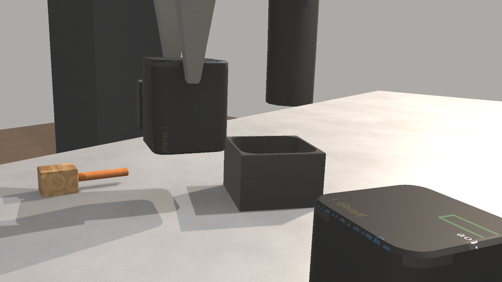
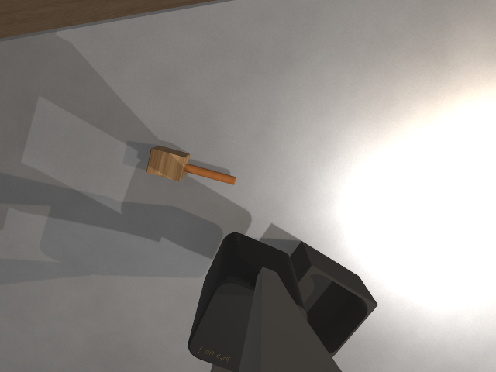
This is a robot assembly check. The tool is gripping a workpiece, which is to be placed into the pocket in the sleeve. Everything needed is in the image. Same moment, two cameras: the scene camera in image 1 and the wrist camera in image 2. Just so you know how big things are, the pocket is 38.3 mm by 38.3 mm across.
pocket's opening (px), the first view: [272, 144]
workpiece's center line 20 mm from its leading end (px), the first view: [183, 104]
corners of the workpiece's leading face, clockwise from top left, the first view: [143, 139], [206, 136], [227, 151], [155, 155]
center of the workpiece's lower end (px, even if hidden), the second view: [247, 272]
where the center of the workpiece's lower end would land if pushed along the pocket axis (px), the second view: [247, 272]
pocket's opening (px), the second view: [320, 315]
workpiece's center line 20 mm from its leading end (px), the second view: [247, 297]
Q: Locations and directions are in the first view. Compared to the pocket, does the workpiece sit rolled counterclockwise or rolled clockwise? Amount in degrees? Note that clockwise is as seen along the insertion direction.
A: 8° counterclockwise
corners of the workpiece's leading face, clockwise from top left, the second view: [229, 229], [293, 256], [263, 311], [202, 287]
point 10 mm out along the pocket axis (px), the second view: [325, 330]
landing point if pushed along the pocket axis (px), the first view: [183, 145]
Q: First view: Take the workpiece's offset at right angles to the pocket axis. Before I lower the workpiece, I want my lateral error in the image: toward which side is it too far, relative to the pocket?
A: The left.
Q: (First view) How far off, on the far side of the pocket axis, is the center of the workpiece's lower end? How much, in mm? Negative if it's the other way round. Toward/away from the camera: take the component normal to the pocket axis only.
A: -8.4
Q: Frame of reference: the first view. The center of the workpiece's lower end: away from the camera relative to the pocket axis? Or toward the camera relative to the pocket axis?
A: toward
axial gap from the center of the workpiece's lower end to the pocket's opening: 0.2 mm
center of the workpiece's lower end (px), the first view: [183, 145]
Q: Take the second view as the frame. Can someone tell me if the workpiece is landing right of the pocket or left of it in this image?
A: It's landing left of it.
